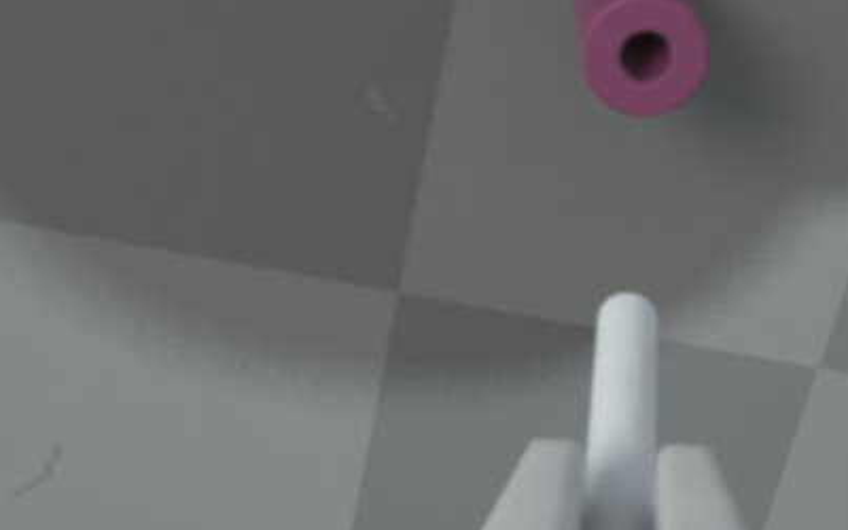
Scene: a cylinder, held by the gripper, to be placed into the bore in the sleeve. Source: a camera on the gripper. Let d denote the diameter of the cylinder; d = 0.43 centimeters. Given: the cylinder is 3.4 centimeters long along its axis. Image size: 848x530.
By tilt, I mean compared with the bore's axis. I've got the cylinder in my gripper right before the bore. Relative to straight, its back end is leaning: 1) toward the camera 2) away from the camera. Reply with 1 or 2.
1
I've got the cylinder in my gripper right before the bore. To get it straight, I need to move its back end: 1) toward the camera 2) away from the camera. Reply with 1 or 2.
2
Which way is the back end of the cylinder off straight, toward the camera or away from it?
Toward the camera, by 2°.
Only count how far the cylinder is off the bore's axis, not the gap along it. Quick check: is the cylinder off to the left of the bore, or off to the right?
It's off to the left.
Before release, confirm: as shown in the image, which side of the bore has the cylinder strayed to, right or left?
Left
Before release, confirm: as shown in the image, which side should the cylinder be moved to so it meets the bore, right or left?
Right
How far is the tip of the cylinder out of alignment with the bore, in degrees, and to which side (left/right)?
5 degrees, right
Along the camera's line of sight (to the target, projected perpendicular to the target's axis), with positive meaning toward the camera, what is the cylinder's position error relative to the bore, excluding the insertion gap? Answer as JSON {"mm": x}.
{"mm": -8}
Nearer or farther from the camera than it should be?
farther
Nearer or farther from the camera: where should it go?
nearer
